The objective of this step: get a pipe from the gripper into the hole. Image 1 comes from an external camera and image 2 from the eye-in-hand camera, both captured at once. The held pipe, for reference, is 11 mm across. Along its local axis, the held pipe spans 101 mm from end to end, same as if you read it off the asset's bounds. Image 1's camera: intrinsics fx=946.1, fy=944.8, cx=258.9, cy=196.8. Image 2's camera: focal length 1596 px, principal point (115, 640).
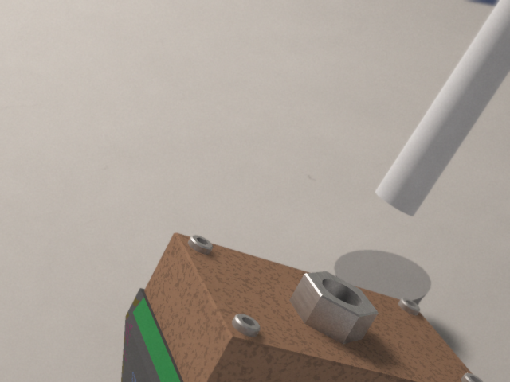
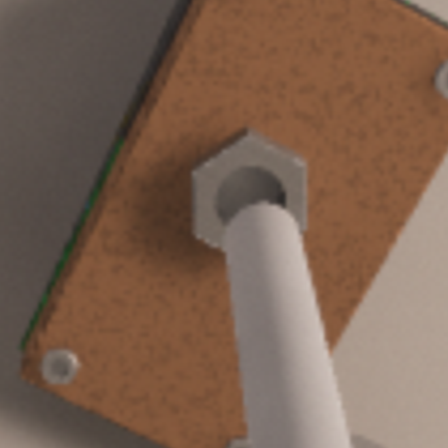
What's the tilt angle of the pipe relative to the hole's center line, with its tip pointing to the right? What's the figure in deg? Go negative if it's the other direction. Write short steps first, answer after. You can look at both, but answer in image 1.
Tip at (394, 203)
30 mm back along its center line: (463, 98)
If it were straight, that would be at (458, 95)
The difference has a component of 5.9 px to the right
At about 4.29 px/mm, that's 5.9 / 4.29 = 1.4 mm
Its tail end leans asin(1.4 / 30) = 3° that way, so its tip points to the left
=> -3

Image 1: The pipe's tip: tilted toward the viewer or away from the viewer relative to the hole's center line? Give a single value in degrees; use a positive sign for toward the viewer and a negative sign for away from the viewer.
5
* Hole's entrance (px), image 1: (342, 292)
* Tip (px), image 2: (261, 240)
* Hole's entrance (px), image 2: (250, 201)
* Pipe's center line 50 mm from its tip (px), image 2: (286, 376)
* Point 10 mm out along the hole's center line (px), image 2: (254, 215)
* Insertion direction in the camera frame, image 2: [0.01, -0.46, 0.89]
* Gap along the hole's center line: 26.5 mm
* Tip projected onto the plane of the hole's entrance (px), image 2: (250, 202)
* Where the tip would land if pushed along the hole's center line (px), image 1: (342, 292)

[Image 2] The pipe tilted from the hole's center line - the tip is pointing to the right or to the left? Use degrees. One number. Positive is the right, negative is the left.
0
